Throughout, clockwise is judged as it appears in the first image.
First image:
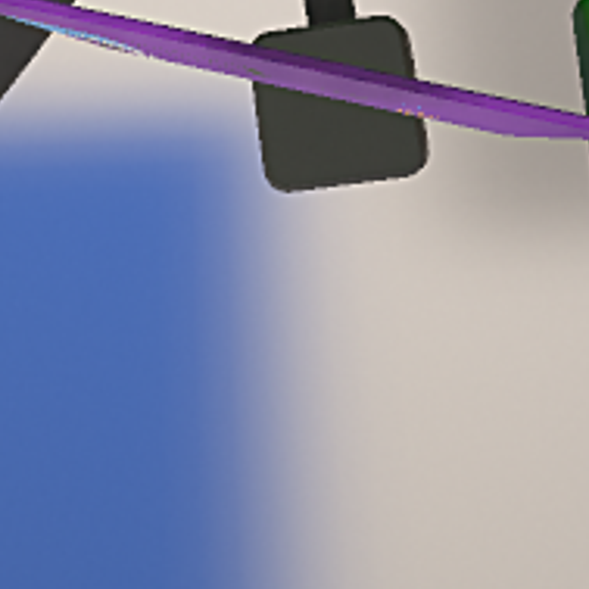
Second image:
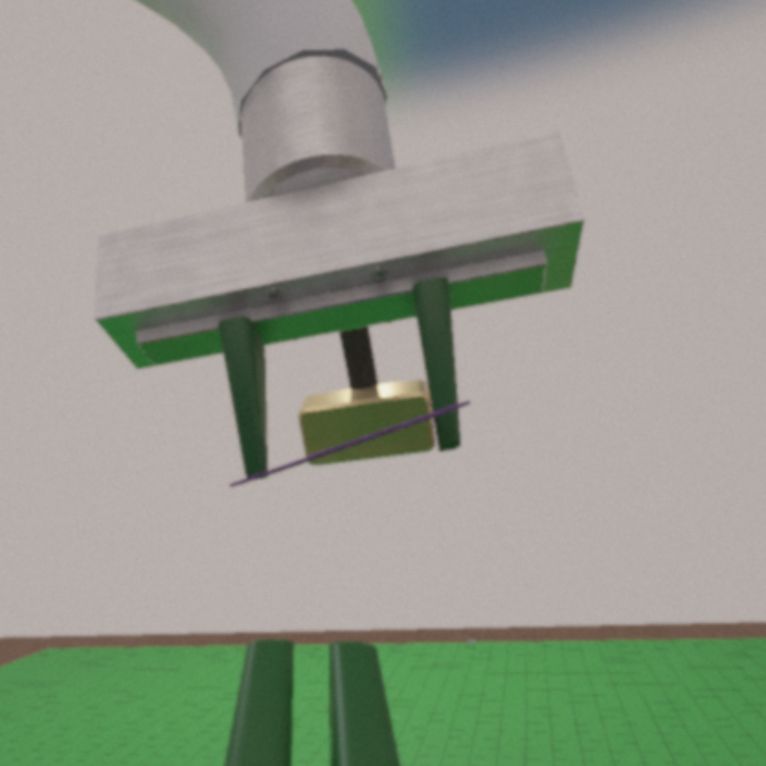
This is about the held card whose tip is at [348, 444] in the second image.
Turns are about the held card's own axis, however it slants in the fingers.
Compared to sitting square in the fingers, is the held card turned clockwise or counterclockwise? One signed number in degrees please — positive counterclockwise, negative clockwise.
-10
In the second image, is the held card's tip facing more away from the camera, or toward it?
toward
